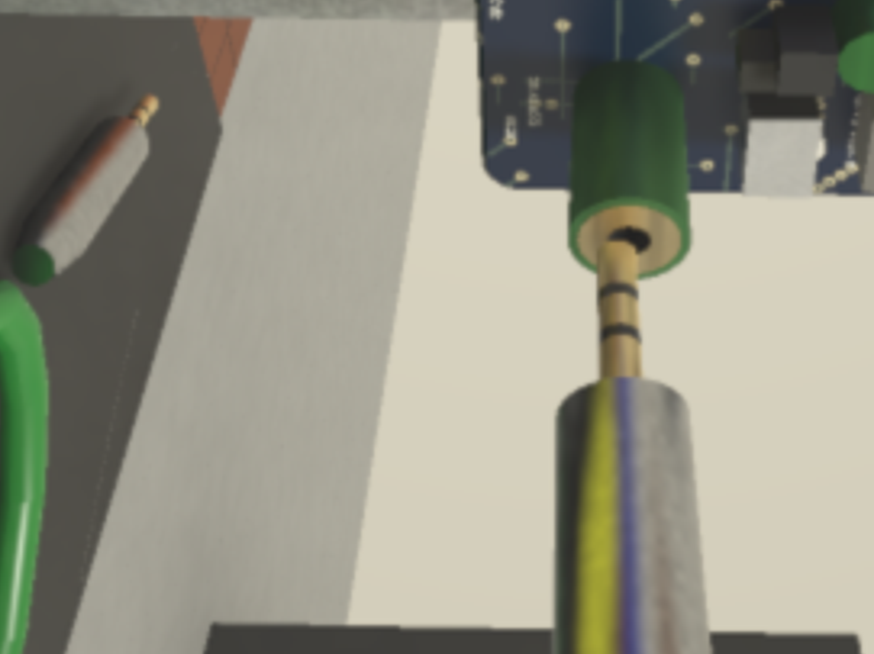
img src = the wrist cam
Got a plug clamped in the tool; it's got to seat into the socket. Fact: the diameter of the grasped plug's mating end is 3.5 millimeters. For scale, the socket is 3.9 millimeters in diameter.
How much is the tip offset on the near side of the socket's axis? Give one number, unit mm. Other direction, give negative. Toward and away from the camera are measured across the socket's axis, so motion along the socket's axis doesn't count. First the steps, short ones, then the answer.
Tip at (615, 248), socket at (629, 240)
Gap along the axis ≈ 0.2 mm
Pushed straight in, it lands at (615, 246)
Its miss has a component of 6.3 px to the far side
Scale that way ≈ 7.53 px/mm
Offset = 6.3 / 7.53 = 0.8 mm
So: -0.8
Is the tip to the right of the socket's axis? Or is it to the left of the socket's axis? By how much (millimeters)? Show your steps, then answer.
Tip at (615, 248), socket at (629, 240)
Gap along the axis ≈ 0.2 mm
Pushed straight in, it lands at (615, 246)
Its miss has a component of 13.6 px left
Scale that way ≈ 11.43 px/mm
Offset = 13.6 / 11.43 = 1.2 mm
So: Left, 1.2 mm
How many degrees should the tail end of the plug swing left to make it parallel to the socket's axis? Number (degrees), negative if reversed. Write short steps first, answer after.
Tip at (615, 248)
20 mm back along its center line: (626, 505)
If it were straight, that would be at (615, 504)
The difference has a component of 10.4 px right
At about 13.78 px/mm, that's 10.4 / 13.78 = 0.8 mm
Its tail end leans asin(0.8 / 20) = 2° that way, so its tip points left
So: +2
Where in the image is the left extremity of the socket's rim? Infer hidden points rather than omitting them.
(607, 240)
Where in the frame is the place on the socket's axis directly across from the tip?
(629, 242)
